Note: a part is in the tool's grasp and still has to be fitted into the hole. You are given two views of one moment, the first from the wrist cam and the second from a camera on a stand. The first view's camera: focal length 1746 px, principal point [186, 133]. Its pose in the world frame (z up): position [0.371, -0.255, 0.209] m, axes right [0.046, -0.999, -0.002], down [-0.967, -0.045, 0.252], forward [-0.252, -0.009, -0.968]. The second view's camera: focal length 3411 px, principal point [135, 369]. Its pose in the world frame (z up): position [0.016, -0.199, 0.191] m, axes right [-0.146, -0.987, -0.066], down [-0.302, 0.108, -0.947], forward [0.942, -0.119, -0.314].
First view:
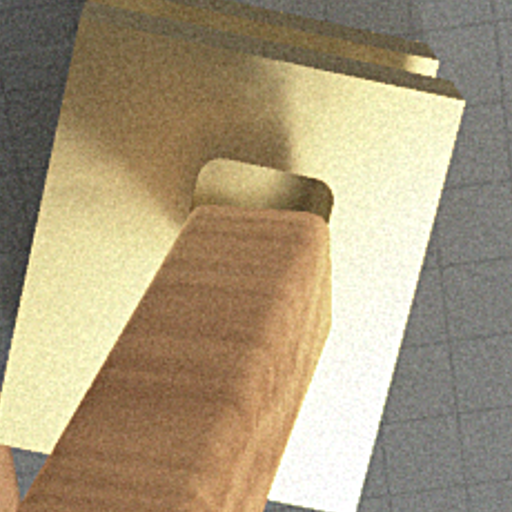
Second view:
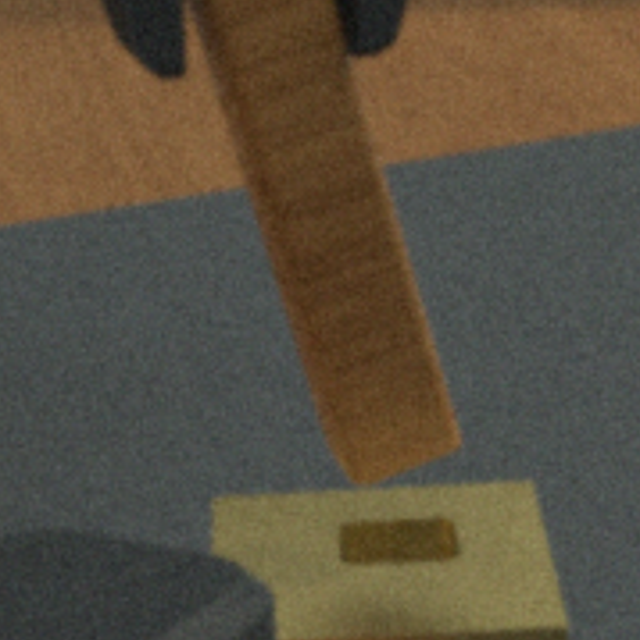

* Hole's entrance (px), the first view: [255, 233]
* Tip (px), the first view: [259, 273]
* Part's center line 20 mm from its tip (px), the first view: [196, 407]
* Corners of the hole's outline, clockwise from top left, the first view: [203, 154], [339, 183], [306, 311], [173, 283]
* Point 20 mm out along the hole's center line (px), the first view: [265, 316]
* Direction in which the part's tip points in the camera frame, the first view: [0.26, -0.40, 0.88]
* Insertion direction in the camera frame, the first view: [0.00, -0.25, 0.97]
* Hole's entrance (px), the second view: [398, 541]
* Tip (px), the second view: [393, 441]
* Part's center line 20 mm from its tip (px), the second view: [342, 271]
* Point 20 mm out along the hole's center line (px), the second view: [389, 350]
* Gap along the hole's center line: 10.5 mm
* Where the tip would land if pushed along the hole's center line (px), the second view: [398, 540]
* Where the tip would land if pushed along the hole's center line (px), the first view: [255, 232]

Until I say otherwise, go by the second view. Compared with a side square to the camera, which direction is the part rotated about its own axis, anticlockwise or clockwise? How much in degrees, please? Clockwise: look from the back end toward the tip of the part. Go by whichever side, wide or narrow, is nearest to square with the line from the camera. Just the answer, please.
9.5° anticlockwise

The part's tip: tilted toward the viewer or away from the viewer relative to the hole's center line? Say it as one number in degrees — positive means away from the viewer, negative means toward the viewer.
13.1

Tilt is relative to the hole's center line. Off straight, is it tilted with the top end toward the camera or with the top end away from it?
Top toward

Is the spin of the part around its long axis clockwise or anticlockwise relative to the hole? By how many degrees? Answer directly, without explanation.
14.0° anticlockwise

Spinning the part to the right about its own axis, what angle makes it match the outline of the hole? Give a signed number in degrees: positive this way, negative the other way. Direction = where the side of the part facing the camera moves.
-14.0
